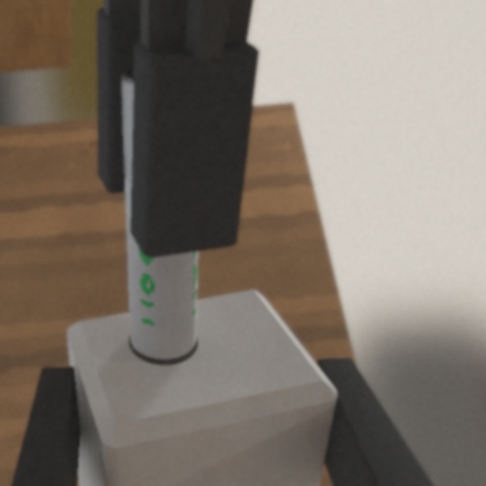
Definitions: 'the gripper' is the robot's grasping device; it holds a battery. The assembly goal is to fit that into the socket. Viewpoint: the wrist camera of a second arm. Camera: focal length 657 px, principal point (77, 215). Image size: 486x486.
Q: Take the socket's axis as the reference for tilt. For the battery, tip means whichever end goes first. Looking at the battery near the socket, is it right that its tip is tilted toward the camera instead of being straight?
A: Yes
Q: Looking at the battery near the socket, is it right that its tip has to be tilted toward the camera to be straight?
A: No
